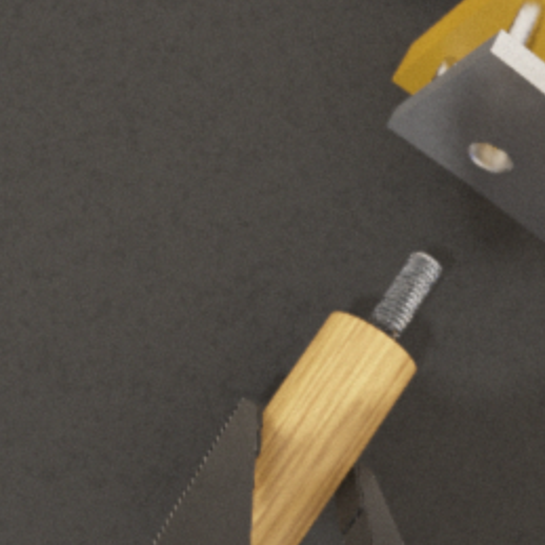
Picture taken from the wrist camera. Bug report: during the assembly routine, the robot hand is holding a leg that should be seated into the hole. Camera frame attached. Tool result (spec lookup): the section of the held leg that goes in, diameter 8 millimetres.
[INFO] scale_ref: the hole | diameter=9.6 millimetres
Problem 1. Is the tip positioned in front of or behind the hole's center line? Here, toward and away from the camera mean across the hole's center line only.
behind

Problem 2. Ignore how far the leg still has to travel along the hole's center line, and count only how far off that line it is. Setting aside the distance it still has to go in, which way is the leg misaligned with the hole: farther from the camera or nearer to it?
Farther

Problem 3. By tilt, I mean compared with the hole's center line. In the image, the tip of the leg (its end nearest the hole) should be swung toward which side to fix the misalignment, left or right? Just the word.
left

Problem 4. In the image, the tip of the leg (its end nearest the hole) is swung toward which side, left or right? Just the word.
right

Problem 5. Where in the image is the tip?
x=427, y=262

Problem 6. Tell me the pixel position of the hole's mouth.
x=490, y=158

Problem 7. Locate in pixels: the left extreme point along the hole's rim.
x=471, y=148

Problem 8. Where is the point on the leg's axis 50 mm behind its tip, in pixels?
x=302, y=446

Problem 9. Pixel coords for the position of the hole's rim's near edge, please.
x=494, y=148

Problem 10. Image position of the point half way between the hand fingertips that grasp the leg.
x=299, y=443

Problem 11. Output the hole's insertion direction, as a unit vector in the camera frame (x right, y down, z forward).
[0.46, -0.87, 0.16]

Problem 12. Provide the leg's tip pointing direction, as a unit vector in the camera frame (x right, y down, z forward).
[0.56, -0.81, 0.14]

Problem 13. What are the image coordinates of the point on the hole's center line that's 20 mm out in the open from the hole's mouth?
x=455, y=228

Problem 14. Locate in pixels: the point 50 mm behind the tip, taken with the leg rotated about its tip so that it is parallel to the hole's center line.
x=327, y=461

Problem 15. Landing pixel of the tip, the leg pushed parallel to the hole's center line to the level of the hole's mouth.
x=473, y=169

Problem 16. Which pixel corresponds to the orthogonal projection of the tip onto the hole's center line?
x=443, y=254
